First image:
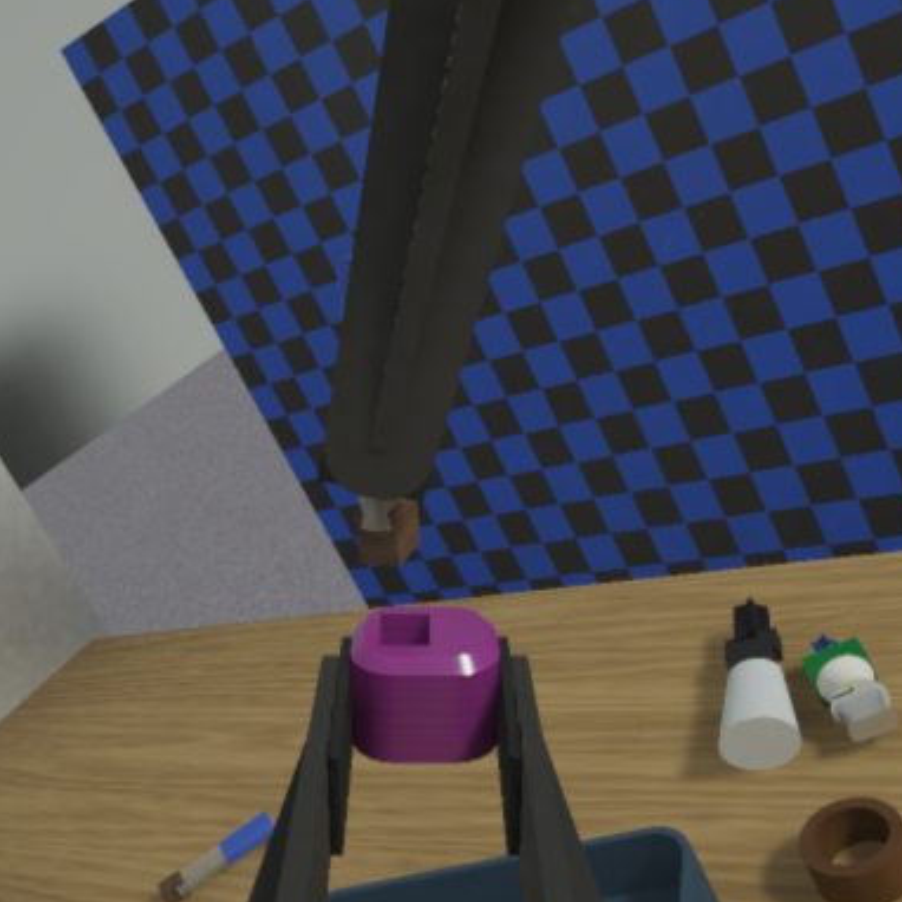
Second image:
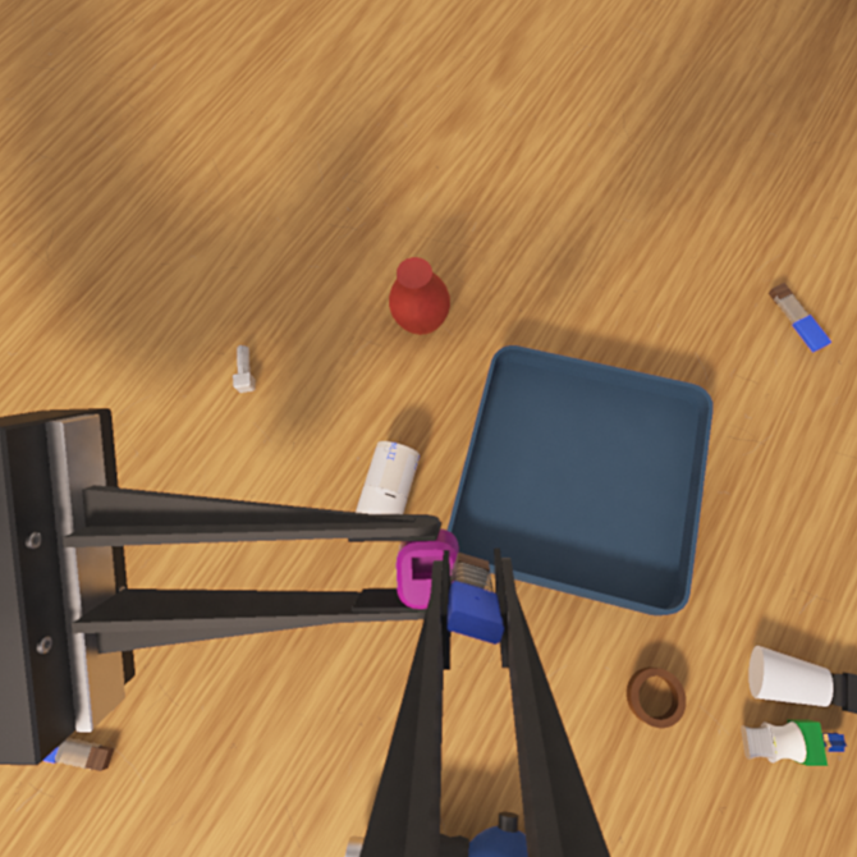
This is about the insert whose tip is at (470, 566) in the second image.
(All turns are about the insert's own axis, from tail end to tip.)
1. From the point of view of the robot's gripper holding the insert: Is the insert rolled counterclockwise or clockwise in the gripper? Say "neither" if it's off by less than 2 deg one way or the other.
Clockwise

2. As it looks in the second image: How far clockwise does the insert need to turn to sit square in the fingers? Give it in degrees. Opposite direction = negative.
-19

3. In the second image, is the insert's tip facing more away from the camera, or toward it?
Away
